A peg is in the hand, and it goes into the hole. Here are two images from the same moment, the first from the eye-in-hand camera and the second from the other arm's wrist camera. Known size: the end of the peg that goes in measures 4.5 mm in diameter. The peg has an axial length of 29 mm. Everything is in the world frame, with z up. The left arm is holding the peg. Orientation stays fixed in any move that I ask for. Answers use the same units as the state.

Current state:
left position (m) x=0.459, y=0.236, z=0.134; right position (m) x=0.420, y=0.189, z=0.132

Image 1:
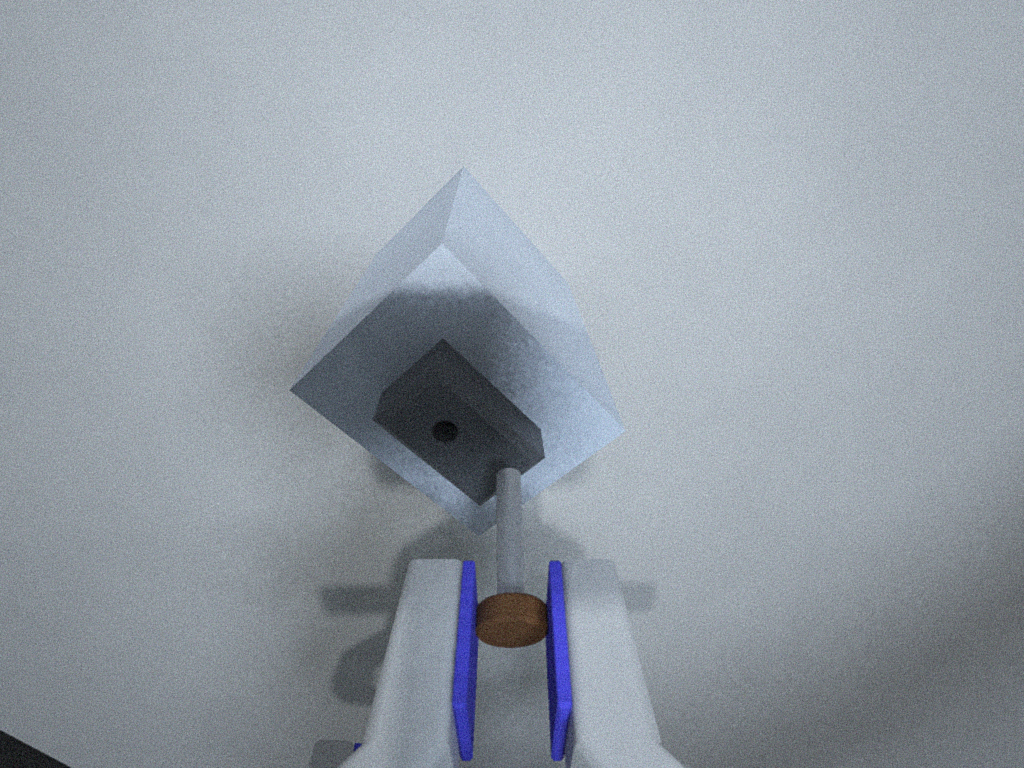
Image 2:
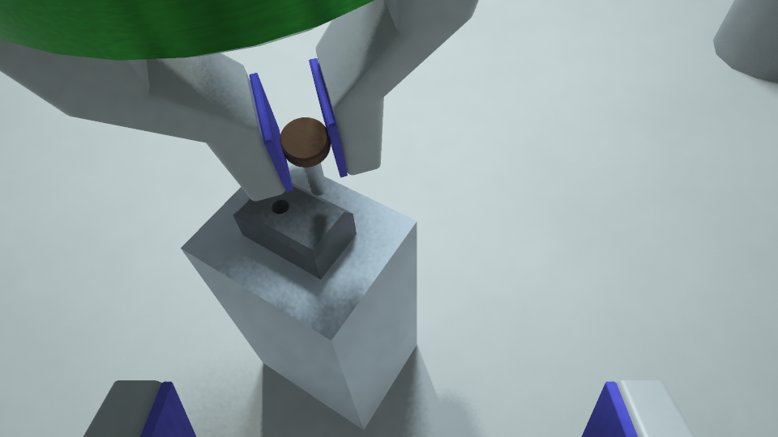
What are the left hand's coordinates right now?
x=0.459, y=0.236, z=0.134

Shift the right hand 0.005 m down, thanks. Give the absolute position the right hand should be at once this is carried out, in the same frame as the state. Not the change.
x=0.420, y=0.189, z=0.127
